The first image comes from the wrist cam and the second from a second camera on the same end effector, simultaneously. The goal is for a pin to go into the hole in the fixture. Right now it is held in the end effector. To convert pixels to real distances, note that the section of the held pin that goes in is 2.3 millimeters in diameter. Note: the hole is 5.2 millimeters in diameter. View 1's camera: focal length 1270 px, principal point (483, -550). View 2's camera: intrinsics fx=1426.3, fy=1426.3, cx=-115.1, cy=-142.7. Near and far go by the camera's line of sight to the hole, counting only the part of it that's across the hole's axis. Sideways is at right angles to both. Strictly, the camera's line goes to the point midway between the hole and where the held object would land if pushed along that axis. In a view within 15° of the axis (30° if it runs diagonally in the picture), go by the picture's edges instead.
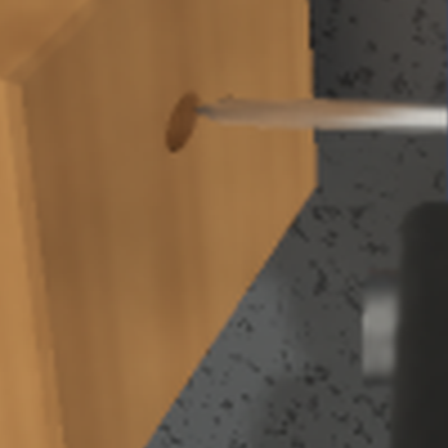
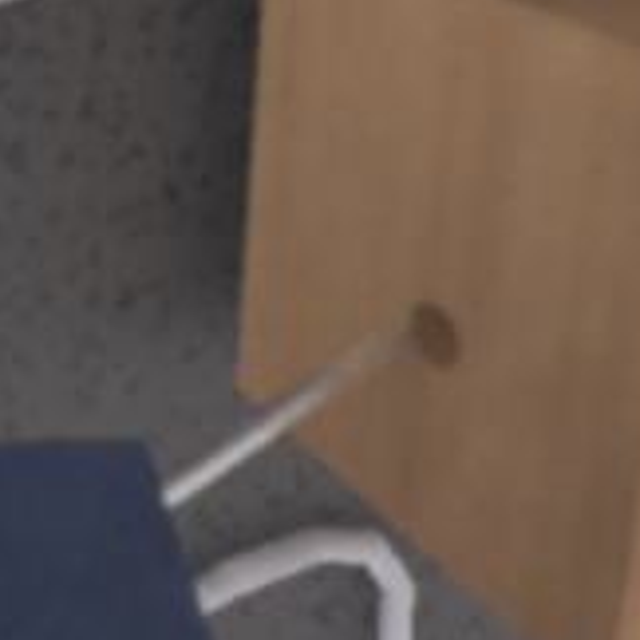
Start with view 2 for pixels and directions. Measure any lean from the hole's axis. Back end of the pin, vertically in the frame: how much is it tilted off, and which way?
13°, down
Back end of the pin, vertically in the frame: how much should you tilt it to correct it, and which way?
13°, up
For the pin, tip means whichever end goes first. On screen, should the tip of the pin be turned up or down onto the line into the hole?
down
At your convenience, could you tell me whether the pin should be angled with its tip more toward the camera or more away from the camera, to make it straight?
Away
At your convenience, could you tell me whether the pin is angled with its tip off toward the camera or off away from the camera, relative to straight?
Toward
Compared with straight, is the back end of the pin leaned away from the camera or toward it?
Away from the camera
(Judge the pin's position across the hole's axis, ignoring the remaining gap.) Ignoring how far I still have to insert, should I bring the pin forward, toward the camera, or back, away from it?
I should bring it forward.
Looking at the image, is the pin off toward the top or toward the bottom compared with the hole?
It's off toward the top of the image.
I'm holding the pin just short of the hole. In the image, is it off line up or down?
up
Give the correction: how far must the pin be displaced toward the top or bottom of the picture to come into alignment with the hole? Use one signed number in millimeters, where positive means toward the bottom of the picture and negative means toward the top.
+1 mm
